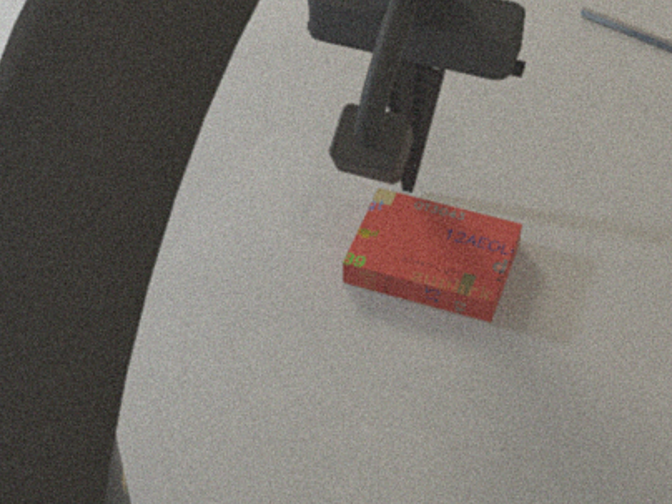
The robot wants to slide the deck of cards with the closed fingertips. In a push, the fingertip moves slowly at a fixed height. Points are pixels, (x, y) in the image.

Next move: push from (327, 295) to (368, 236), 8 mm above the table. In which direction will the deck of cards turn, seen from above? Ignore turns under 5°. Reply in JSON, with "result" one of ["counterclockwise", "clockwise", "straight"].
{"result": "clockwise"}
